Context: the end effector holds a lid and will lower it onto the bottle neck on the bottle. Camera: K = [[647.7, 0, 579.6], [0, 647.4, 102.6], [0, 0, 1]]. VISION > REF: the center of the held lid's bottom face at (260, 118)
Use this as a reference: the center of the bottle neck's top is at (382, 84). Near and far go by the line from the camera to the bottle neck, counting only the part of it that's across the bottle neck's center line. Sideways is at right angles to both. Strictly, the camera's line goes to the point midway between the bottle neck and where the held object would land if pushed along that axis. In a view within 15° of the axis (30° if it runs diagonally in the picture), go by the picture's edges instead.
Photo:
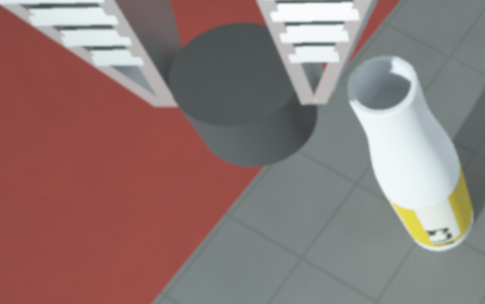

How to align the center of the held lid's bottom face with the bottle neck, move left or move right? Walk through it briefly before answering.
Bottom at (260, 118), bottle neck at (382, 84)
Gap along the axis ≈ 8.8 mm
Pushed straight on, it lands at (277, 136)
Its miss has a component of 116.7 px left
Scale that way ≈ 5.0 px/mm
Offset = 116.7 / 5.0 = 23.3 mm
So: Right

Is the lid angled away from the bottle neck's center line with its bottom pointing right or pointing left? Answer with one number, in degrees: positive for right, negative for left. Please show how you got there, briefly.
Bottom at (260, 118)
10 mm back along its center line: (247, 93)
If it were straight, that would be at (240, 94)
The difference has a component of 7.5 px right
At about 6.05 px/mm, that's 7.5 / 6.05 = 1.2 mm
Its tail end leans asin(1.2 / 10) = 7° that way, so its bottom points left
So: -7

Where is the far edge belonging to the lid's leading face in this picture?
(237, 78)

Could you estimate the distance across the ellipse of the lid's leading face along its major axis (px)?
118

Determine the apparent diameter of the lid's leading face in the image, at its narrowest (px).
93
